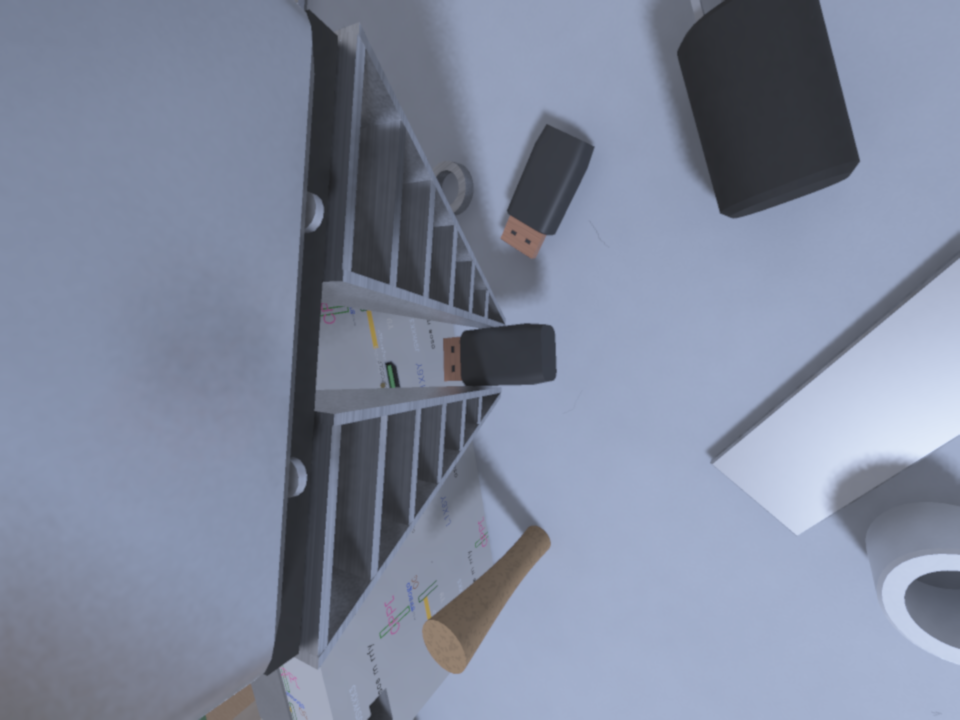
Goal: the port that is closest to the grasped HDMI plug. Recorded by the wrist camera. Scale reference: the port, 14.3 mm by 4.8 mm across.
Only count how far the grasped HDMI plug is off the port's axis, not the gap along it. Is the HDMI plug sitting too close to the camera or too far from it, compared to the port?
Too far
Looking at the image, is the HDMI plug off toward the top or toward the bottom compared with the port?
It's off toward the top of the image.
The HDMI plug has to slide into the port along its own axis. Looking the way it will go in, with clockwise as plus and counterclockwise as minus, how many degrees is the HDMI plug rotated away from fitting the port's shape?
+14°
